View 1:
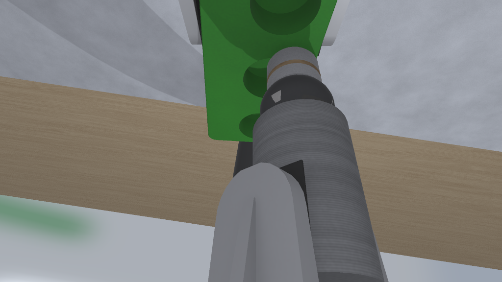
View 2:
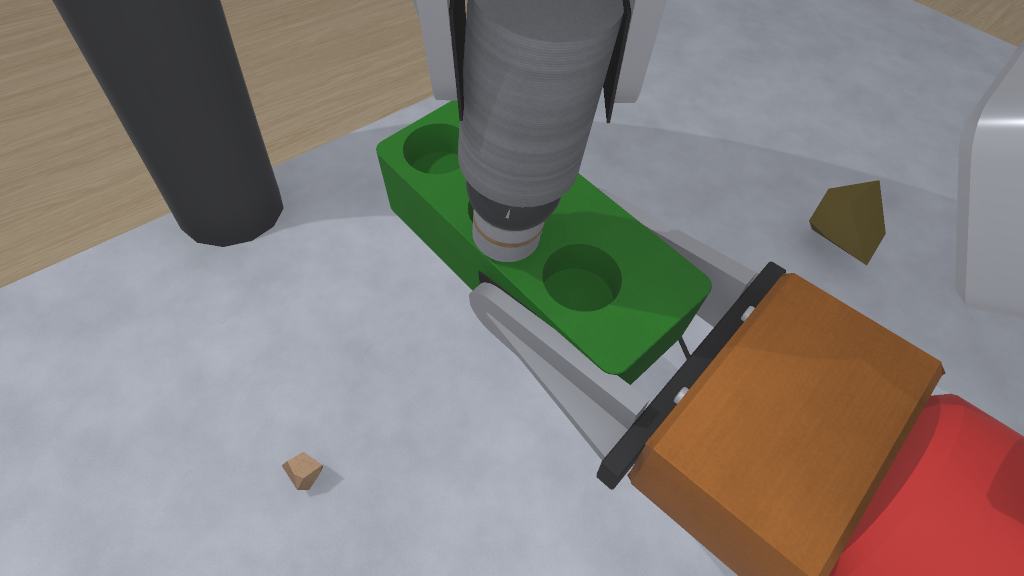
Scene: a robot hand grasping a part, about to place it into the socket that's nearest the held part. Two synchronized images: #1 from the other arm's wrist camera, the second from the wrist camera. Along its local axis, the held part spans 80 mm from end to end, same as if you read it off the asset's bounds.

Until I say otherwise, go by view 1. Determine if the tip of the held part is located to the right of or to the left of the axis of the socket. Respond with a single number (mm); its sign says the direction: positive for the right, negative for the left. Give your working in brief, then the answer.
Tip at [292, 68], socket at [270, 79]
Gap along the axis ≈ 1.8 mm
Pushed straight in, it lands at [291, 65]
Its miss has a component of 22.5 px to the right
Scale that way ≈ 2.4 px/mm
Offset = 22.5 / 2.4 = 9.4 mm
=> 9.4

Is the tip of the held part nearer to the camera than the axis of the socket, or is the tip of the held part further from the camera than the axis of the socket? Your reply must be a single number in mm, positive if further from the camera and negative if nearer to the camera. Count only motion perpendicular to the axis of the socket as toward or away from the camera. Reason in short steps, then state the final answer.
View 1: tip at [292, 68], socket at [270, 79]
View 2: tip at [506, 234], socket at [504, 207]
Let g be the gap along the axis, d the offset away from view 1's camera, and s the offset to the right in view 1
s ≈ 9.4 mm
In view 1 it looks -4.1 mm out along the axis: 0.69 g + 0.72 d - 0.04 s = -4.1
In view 2 it looks 0.5 mm across the axis (right is positive): -0.83 d - 0.56 s = 0.5
Solving: g = 1.8 mm, d = -6.9 mm
=> -6.9

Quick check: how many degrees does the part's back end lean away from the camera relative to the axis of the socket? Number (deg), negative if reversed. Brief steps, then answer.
Tip at [292, 68]
30 mm back along its center line: [298, 122]
If it were straight, that would be at [298, 127]
The difference has a component of 4.9 px nearer to the camera
At about 1.75 px/mm, that's 4.9 / 1.75 = 2.8 mm
Its back end leans asin(2.8 / 30) = 5° that way, so its tip points further from the camera
=> -5
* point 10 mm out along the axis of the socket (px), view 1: [271, 97]
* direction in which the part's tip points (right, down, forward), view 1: [0.02, -0.78, 0.63]
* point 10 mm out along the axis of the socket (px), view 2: [505, 186]
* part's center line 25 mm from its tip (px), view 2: [514, 182]
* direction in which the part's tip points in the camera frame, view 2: [-0.10, 0.47, 0.88]
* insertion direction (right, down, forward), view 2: [-0.02, 0.51, 0.86]
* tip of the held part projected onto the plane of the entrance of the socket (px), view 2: [505, 237]

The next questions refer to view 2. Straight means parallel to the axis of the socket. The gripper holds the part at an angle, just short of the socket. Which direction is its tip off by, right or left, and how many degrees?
Left, 5 degrees

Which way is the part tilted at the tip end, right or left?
Left
